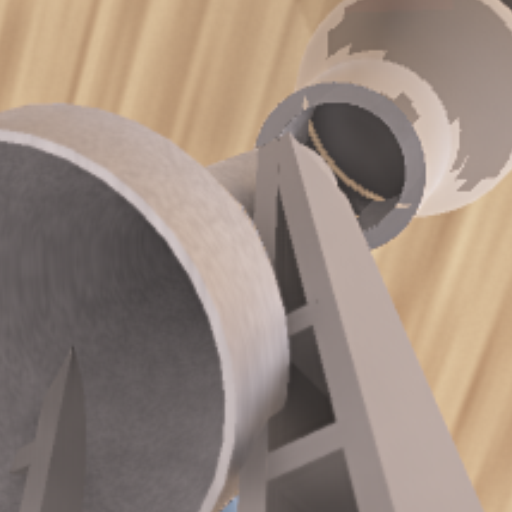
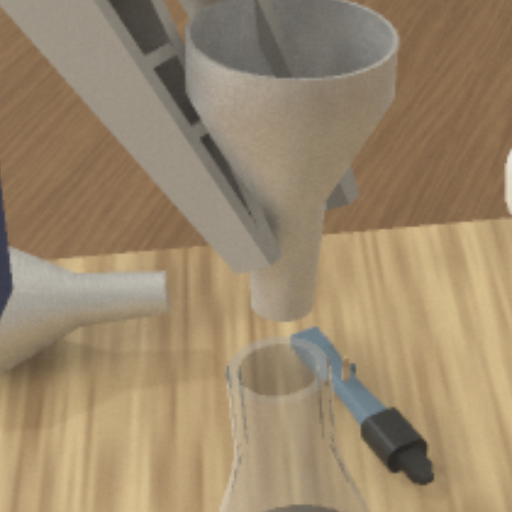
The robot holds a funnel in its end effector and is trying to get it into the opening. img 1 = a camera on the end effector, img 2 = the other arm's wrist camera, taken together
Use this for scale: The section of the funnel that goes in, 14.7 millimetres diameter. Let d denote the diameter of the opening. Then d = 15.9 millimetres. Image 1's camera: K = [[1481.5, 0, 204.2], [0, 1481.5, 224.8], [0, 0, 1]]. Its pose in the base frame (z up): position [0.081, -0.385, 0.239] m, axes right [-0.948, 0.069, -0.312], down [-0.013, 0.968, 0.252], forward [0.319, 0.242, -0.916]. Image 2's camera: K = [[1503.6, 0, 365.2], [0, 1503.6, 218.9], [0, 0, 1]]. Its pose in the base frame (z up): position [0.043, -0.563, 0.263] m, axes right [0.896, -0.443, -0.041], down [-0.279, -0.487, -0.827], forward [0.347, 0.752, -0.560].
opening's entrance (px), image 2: [278, 369]
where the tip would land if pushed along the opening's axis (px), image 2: [288, 369]
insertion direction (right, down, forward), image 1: [0.31, -0.25, 0.92]
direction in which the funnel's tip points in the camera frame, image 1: [0.42, -0.25, 0.87]
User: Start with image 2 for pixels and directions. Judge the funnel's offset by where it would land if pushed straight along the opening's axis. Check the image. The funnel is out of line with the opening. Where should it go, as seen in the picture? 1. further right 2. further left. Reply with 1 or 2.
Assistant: 2
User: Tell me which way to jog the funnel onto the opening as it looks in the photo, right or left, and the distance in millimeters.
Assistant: Left, 2 millimeters
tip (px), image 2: [282, 304]
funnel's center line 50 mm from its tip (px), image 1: [49, 345]
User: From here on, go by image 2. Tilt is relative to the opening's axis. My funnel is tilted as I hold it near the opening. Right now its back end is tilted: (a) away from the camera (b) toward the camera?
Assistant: a
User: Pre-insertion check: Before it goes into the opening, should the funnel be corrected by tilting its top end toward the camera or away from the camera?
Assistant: Its top end should be tilted 2° toward the camera.
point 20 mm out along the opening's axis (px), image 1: [293, 211]
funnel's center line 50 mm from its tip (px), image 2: [291, 65]
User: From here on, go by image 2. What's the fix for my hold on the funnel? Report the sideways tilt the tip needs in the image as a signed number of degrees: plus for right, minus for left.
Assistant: 6°
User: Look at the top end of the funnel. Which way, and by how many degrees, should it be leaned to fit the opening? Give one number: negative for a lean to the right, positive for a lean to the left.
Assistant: +6°
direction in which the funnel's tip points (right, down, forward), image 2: [-0.06, 0.85, 0.52]
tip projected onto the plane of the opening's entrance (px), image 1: [323, 163]
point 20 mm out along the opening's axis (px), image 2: [270, 287]
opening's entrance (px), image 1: [338, 169]
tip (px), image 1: [287, 195]
